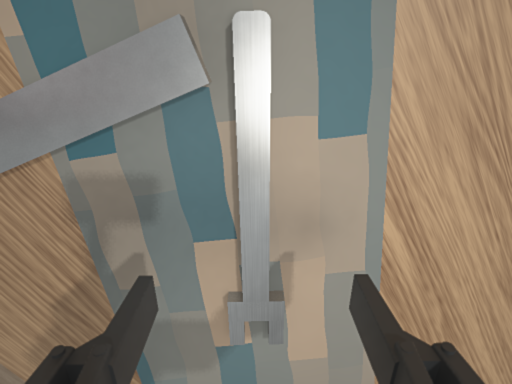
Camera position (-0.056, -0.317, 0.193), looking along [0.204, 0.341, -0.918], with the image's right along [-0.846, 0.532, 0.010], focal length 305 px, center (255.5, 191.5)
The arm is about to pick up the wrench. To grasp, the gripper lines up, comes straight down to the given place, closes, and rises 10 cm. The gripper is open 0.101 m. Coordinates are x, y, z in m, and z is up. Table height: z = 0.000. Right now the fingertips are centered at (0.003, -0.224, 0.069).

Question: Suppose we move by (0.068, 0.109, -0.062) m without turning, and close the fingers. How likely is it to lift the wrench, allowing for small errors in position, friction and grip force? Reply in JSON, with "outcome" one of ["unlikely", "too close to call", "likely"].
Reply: {"outcome": "unlikely"}
